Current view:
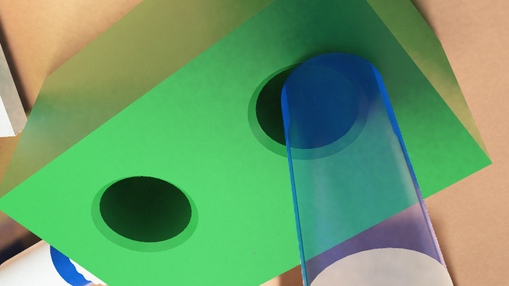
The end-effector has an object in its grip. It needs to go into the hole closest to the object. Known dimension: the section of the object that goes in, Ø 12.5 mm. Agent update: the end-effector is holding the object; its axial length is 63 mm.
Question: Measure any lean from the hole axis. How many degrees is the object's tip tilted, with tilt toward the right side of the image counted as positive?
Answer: -2°
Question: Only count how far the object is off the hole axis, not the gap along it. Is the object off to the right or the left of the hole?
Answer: It's off to the right.
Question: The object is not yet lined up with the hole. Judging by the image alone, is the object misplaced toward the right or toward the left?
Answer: Toward the right
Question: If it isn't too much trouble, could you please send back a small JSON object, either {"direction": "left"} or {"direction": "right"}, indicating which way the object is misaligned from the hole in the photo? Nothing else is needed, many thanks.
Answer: {"direction": "right"}
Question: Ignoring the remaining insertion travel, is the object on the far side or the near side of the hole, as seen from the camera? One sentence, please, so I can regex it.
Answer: It is on the near side.
